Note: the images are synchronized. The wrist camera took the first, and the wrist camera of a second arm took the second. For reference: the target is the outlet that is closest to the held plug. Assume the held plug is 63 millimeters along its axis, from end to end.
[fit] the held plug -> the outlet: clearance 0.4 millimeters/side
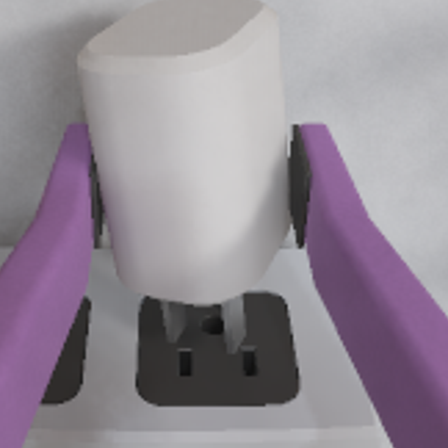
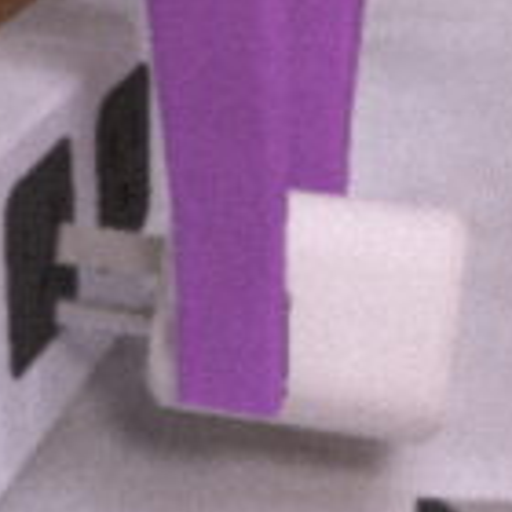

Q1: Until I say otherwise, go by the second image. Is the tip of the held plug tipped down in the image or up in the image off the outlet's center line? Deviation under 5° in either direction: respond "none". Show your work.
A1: Tip at (60, 274)
50 mm back along its center line: (369, 317)
If it were straight, that would be at (365, 313)
The difference has a component of 3.8 px down in the image
At about 6.42 px/mm, that's 3.8 / 6.42 = 0.6 mm
Its rear end leans asin(0.6 / 50) = 1° that way, so its tip points up in the image
Final answer: none

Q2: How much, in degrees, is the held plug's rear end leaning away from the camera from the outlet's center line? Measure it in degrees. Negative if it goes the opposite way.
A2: +8

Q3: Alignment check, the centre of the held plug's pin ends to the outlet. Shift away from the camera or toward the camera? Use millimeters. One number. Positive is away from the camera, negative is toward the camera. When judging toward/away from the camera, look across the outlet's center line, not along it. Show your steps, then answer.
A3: The second image: tip at (60, 274), outlet at (43, 257)
The first image: tip at (216, 324), outlet at (216, 343)
Let g be the gap along the axis, d the offset away from the second image's camera, and s the offset downward in the second image
s ≈ 2.3 mm
In the second image it looks 3.2 mm out along the axis: 0.94 g + 0.34 d = 3.2
In the first image it looks -0.1 mm across the axis (right is positive): -0.93 d + 0.37 s = -0.1
Solving: g = 3.0 mm, d = 1.0 mm
Final answer: -1.0

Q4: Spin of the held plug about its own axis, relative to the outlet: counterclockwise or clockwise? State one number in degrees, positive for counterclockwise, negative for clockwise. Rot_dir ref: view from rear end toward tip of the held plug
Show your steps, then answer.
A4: Across its tip, its midline runs from (54, 324) to (67, 224)
Matched to the outlet, that would run from (58, 318) to (63, 228)
So it's rolled about 25° clockwise
Final answer: -25

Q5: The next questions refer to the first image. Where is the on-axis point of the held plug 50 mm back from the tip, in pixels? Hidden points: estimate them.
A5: (187, 94)

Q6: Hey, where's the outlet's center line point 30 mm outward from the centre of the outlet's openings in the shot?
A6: (221, 223)

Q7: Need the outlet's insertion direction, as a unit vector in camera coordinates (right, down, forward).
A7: [0.00, 0.84, 0.54]

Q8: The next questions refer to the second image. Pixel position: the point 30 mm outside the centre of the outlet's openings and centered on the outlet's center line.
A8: (221, 279)

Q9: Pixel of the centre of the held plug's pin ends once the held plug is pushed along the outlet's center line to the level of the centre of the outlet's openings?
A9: (43, 271)

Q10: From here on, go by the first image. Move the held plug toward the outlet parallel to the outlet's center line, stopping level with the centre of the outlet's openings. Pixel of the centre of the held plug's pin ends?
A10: (216, 335)

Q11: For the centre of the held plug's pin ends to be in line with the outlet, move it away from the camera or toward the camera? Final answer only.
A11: Toward

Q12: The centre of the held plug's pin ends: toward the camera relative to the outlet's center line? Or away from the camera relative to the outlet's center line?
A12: Away
